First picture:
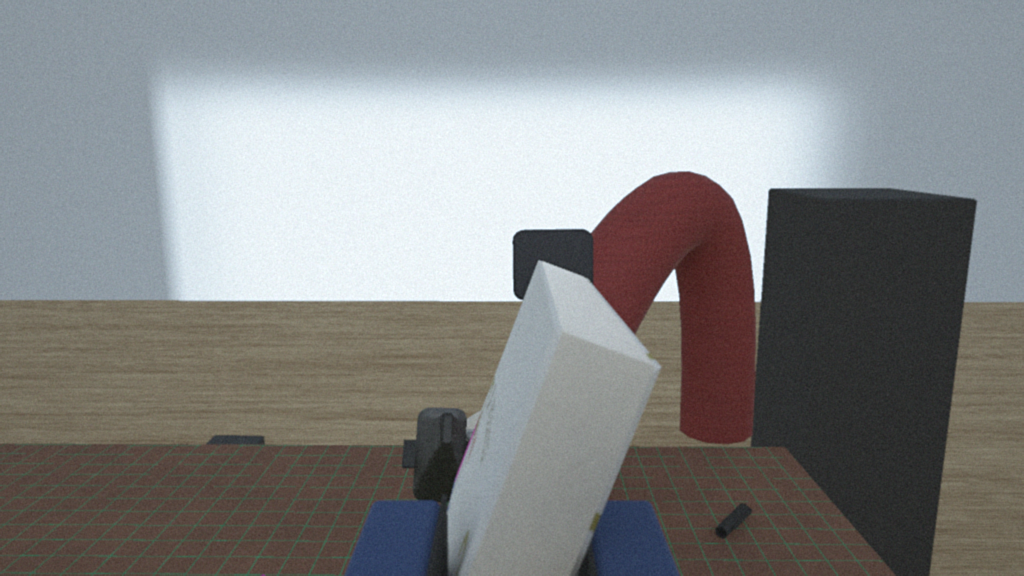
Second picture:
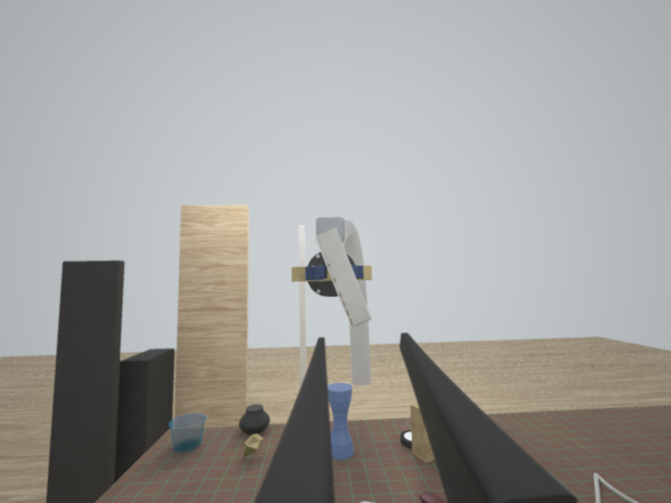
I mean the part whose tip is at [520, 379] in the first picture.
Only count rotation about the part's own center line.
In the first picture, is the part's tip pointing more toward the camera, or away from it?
away
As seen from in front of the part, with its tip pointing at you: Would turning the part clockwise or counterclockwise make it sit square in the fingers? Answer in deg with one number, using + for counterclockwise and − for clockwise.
-21
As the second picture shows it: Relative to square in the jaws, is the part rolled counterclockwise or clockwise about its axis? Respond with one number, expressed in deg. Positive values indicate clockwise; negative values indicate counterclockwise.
-21
